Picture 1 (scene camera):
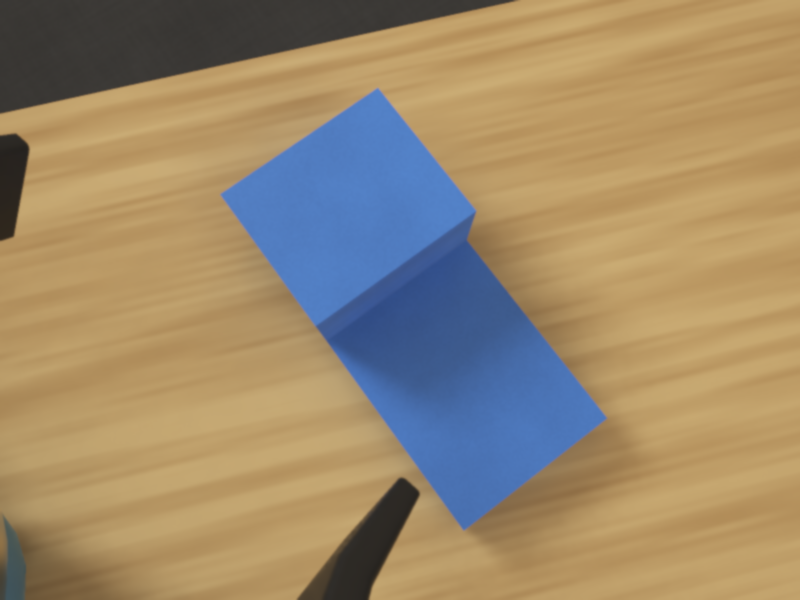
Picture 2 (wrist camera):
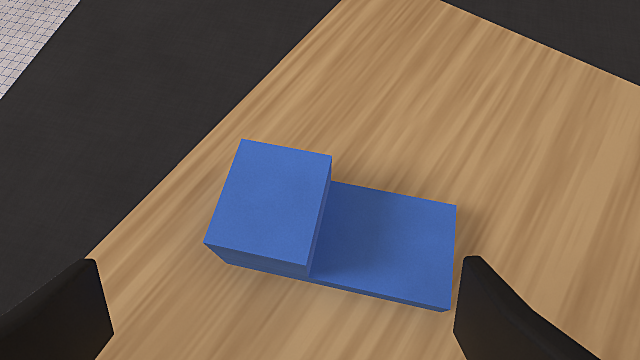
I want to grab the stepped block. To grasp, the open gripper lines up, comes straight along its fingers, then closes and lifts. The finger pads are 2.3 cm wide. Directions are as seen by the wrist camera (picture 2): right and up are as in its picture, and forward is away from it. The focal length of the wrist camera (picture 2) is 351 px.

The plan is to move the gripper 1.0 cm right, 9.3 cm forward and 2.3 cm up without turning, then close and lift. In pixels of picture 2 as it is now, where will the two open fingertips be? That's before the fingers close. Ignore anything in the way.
(236, 192) and (404, 190)

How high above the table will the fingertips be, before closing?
2.3 cm

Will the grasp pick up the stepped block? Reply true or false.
false

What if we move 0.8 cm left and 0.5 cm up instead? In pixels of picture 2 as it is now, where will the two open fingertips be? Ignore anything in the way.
(71, 279) and (423, 276)

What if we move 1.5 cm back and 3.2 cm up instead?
(61, 163) and (486, 160)

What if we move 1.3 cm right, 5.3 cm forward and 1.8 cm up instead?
(220, 207) and (437, 205)
